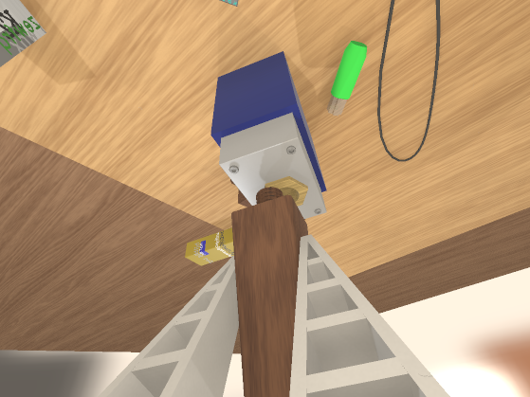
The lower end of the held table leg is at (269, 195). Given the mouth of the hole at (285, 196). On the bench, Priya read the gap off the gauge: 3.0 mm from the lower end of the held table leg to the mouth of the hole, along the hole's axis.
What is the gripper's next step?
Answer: Shift the held table leg 9.0 mm right and 6.5 mm away from the camera. Then guide it straight in.

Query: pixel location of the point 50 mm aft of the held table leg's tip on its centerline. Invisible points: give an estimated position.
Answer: (277, 278)

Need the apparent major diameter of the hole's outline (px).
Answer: 28 px

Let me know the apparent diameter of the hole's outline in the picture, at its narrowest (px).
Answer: 18 px

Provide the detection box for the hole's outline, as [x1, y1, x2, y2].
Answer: [271, 187, 299, 205]

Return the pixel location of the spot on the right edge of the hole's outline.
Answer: (299, 195)

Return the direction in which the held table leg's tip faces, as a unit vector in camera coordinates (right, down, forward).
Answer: [-0.15, -0.78, 0.61]

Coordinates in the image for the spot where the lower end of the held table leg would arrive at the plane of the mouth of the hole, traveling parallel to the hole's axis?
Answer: (269, 191)
